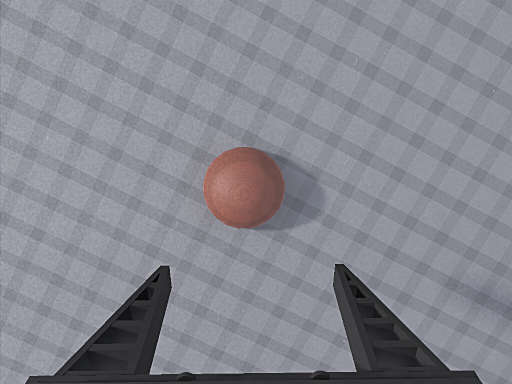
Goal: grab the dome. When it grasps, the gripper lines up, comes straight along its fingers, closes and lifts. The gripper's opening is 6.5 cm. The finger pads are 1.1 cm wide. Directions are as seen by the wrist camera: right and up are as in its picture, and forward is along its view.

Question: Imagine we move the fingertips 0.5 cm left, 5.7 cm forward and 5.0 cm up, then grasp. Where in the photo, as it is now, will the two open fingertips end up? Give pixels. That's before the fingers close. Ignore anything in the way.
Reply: (183, 160) and (304, 159)

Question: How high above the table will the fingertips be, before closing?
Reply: 1.9 cm

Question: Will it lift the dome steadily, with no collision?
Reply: No
